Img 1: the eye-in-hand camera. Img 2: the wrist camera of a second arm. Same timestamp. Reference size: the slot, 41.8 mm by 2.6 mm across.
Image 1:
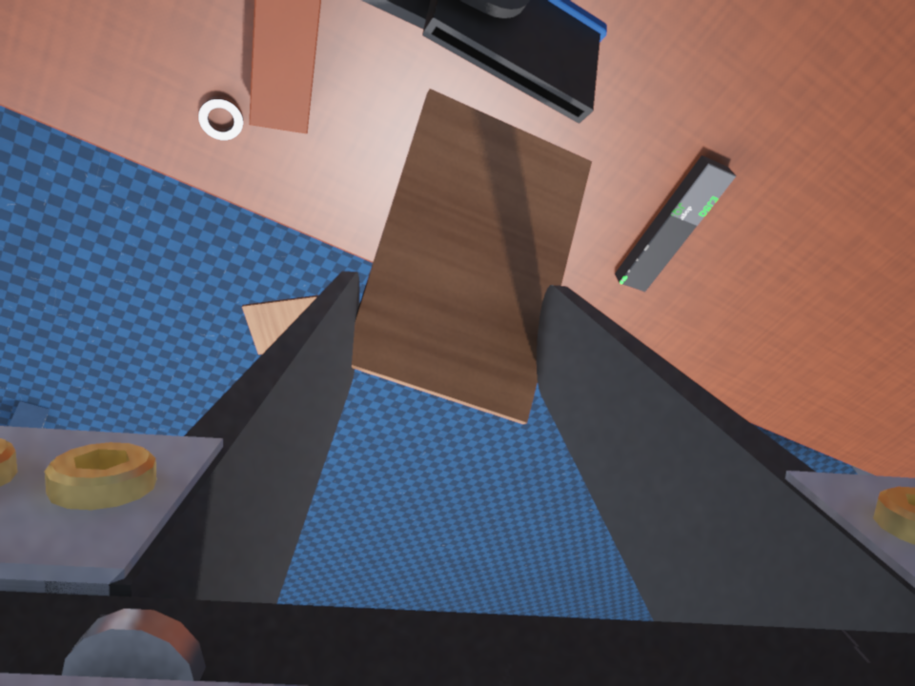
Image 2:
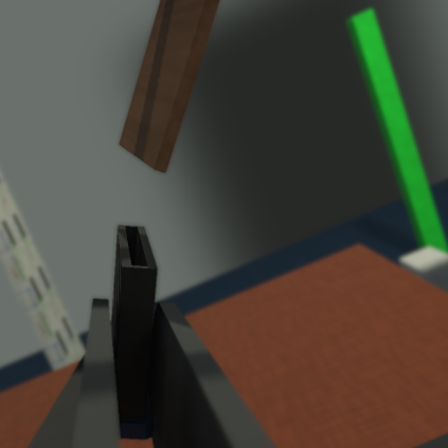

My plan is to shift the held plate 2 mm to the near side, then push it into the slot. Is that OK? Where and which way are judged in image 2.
No. Tilt the held plate's back end 12.8° left, pivoting on its tip. Turn it 7.2° clockwise, as seen from its back end. Then make that move, and slide it straight in.
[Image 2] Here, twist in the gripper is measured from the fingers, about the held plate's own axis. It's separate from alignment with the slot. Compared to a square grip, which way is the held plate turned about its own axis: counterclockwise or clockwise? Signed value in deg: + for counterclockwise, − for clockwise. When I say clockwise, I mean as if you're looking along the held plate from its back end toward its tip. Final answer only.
-15.4
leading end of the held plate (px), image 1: (511, 127)
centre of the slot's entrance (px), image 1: (511, 74)
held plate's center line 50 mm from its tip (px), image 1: (454, 332)
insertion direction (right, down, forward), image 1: [0.16, -0.89, 0.42]
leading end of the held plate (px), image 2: (139, 157)
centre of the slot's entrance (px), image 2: (134, 243)
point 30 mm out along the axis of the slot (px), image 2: (147, 71)
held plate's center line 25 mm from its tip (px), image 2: (181, 13)
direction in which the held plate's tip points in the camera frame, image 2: [-0.29, 0.90, 0.33]
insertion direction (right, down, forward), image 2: [-0.07, 0.94, 0.34]
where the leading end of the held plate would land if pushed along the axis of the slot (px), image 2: (132, 241)
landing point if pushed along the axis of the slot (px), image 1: (519, 78)
